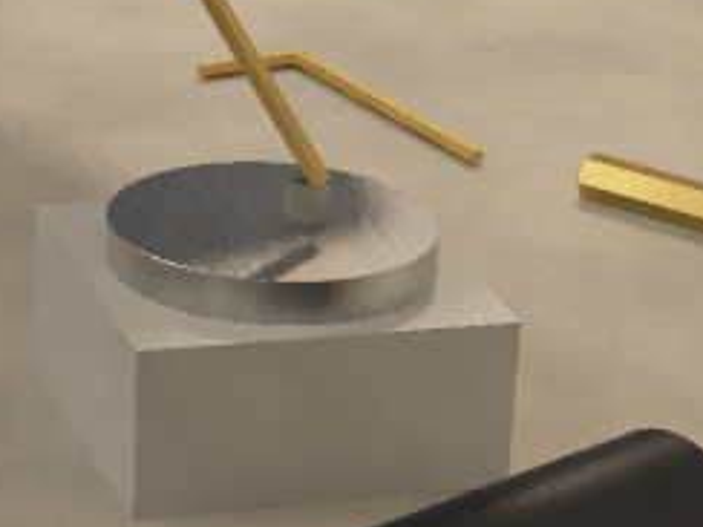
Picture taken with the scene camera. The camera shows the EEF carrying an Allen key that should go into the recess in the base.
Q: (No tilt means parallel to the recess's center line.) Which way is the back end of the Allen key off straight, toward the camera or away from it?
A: Toward the camera, by 11.4°.
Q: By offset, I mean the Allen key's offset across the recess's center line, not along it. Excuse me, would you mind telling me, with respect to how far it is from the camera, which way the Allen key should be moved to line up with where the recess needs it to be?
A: Farther from the camera
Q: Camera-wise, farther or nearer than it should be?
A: Nearer
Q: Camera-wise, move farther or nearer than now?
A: Farther
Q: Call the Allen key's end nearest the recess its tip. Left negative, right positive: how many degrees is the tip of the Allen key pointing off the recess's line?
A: 29.8°
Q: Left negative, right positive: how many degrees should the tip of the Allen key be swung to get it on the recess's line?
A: -29.8°
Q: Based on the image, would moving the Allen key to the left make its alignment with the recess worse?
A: No
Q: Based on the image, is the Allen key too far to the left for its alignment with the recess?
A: No
